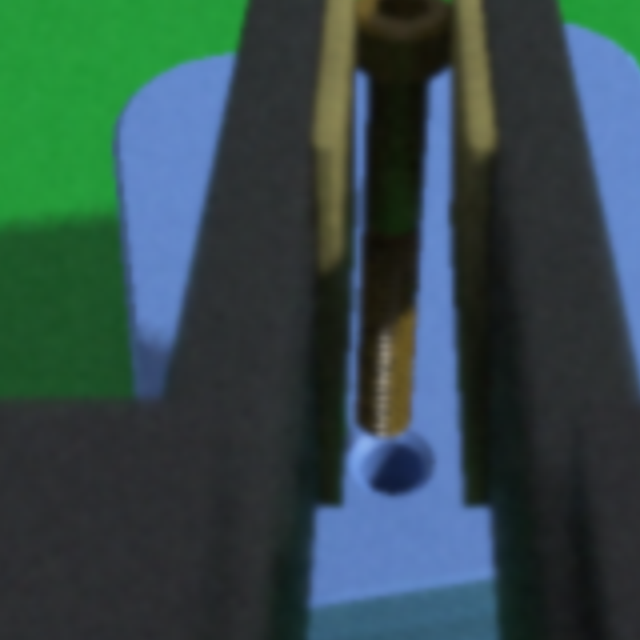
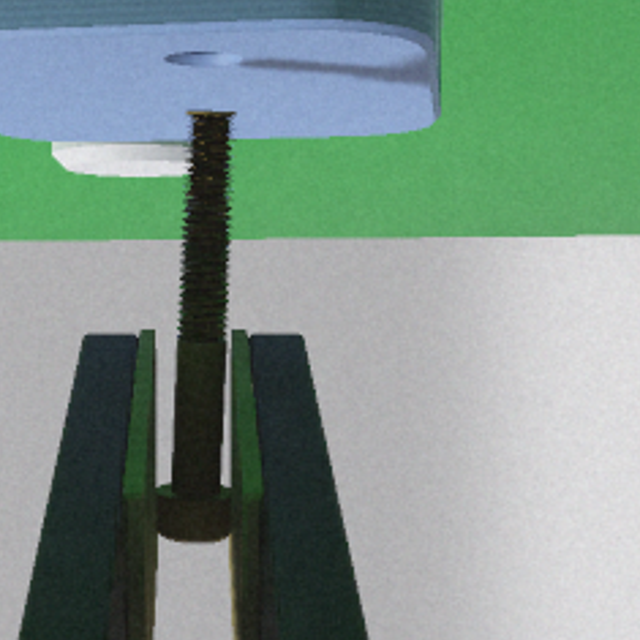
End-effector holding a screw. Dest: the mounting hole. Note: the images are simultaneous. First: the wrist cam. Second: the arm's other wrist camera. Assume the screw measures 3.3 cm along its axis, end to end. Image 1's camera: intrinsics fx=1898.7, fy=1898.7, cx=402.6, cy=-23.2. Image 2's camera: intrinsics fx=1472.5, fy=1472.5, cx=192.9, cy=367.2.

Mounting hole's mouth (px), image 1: [392, 461]
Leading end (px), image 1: [382, 419]
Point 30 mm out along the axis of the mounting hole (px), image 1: [391, 147]
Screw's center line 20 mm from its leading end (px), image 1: [394, 180]
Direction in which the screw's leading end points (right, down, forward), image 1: [-0.04, 0.86, 0.51]
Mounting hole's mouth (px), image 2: [203, 59]
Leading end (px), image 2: [211, 110]
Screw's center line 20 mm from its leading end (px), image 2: [200, 374]
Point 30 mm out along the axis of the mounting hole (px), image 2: [202, 463]
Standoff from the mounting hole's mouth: 4 mm
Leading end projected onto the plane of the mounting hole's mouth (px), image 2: [211, 60]
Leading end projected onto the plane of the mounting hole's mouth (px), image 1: [383, 453]
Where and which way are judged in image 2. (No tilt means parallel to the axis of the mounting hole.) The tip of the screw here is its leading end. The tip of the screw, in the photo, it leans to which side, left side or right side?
right
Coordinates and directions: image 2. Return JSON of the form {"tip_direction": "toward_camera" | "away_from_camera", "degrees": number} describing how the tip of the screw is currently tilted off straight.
{"tip_direction": "toward_camera", "degrees": 9}
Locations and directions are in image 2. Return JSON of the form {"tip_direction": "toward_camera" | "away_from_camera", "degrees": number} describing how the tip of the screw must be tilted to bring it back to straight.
{"tip_direction": "away_from_camera", "degrees": 9}
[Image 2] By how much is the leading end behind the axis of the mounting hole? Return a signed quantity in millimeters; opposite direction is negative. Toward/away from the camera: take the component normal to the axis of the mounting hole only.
+1
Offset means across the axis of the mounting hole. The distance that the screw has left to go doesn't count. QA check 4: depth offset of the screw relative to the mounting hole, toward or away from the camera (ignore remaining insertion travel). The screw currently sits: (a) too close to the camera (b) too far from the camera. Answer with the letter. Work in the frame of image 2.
b
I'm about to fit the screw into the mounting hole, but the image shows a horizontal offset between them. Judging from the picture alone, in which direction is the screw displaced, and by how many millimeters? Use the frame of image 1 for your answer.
Left, 1 mm.
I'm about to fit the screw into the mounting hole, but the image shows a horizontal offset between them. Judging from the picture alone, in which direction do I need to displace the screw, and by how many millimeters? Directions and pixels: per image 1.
Right, 1 mm.
